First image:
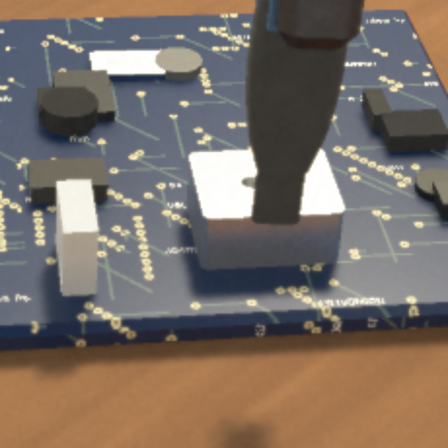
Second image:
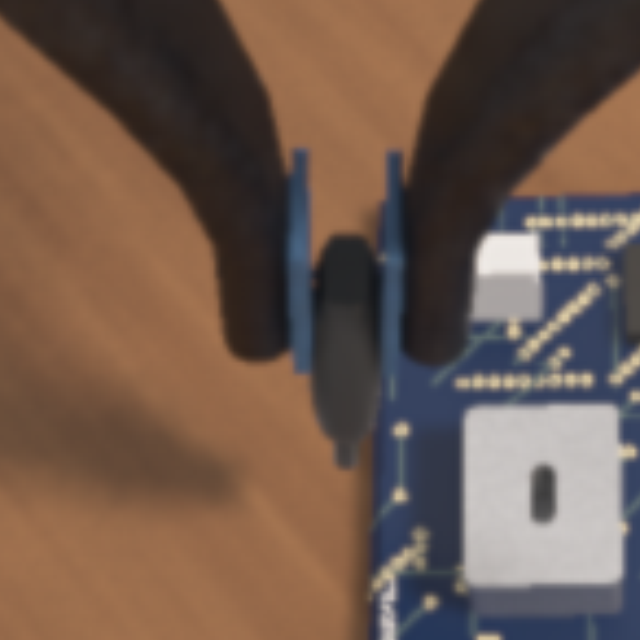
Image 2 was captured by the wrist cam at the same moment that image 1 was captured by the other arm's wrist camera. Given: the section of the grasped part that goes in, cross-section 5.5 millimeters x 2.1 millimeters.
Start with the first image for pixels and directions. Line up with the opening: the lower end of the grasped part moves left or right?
Left
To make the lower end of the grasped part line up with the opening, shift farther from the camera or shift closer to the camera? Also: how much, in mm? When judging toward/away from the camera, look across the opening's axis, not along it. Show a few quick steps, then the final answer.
The first image: leading end at (275, 219), opening at (265, 181)
The second image: leading end at (346, 440), opening at (542, 493)
Let g be the gap along the axis, d the offset away from the first image's camera, and s the offset to the right in the first image
s ≈ 1.5 mm
In the first image it looks -4.0 mm out along the axis: 0.82 g + 0.58 d = -4.0
In the second image it looks -15.9 mm across the axis (right is positive): 0.95 d - 0.31 s = -15.9
Solving: g = 6.6 mm, d = -16.2 mm
=> 16.2 mm farther
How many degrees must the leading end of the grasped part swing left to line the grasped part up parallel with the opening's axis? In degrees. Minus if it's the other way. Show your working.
Leading end at (275, 219)
10 mm back along its center line: (285, 138)
If it were straight, that would be at (282, 143)
The difference has a component of 3.1 px right
At about 9.43 px/mm, that's 3.1 / 9.43 = 0.3 mm
Its back end leans asin(0.3 / 10) = 2° that way, so its leading end points left
=> -2
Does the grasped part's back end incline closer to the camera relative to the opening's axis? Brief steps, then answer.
If it were straight, the grasped part would be seen about 53° from end-on
It's seen about 61° from end-on
Its back end leans 61 - 53 = 8° farther from the camera, so its leading end points closer to the camera
=> No
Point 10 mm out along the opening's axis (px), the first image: (271, 111)
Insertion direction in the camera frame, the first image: [-0.05, 0.88, 0.48]
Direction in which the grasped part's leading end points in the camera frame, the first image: [-0.10, 0.92, 0.37]
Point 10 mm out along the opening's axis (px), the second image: (538, 444)
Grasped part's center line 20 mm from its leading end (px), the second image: (346, 344)
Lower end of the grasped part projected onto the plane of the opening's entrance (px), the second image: (354, 472)
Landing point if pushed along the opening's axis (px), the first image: (270, 268)
